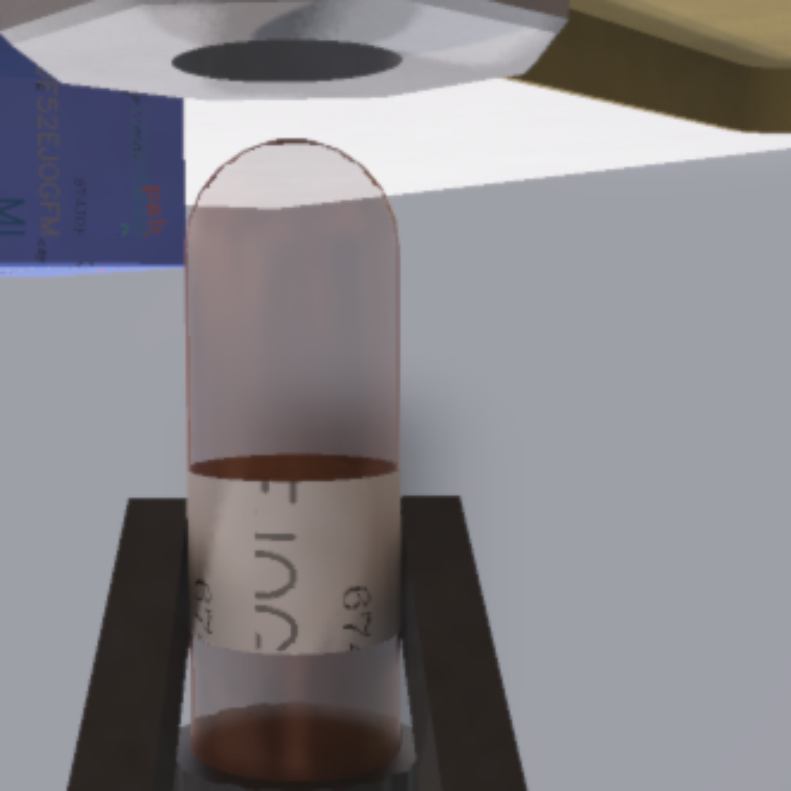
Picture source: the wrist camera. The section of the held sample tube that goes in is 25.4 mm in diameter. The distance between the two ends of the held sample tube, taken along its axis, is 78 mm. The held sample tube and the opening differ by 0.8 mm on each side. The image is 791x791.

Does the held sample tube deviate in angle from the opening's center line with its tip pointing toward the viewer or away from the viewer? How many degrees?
0.0 degrees
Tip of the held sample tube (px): (291, 140)
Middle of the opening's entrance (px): (286, 63)
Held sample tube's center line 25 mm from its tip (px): (292, 354)
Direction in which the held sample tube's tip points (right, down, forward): [-0.01, -1.00, -0.08]
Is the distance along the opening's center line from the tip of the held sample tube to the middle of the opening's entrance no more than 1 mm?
No
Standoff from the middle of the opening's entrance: 9.1 mm
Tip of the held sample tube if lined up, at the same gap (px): (287, 141)
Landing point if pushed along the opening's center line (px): (290, 61)
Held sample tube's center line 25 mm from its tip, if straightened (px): (292, 354)
